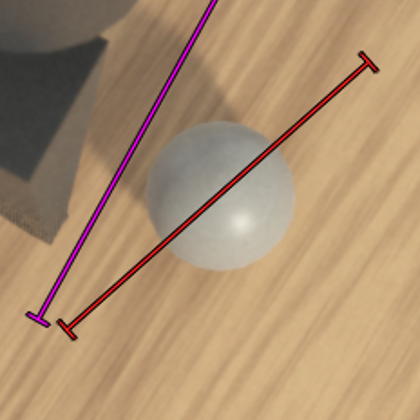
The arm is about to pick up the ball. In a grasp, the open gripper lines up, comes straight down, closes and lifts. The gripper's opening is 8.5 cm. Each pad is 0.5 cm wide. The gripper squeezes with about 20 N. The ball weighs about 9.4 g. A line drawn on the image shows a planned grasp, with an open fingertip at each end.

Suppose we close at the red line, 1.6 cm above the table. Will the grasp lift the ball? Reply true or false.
true
